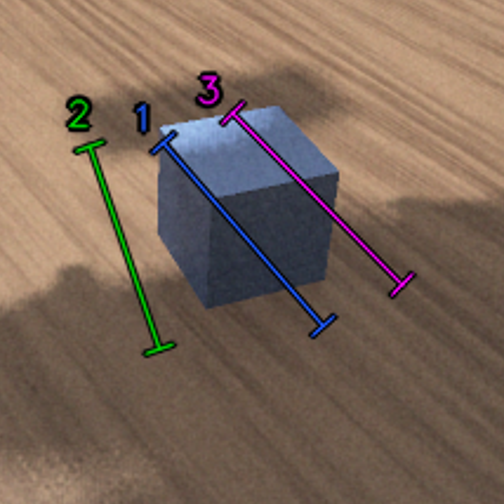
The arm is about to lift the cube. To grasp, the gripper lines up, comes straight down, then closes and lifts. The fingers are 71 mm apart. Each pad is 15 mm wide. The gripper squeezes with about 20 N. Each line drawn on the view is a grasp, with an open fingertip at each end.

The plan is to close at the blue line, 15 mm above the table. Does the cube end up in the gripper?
Yes
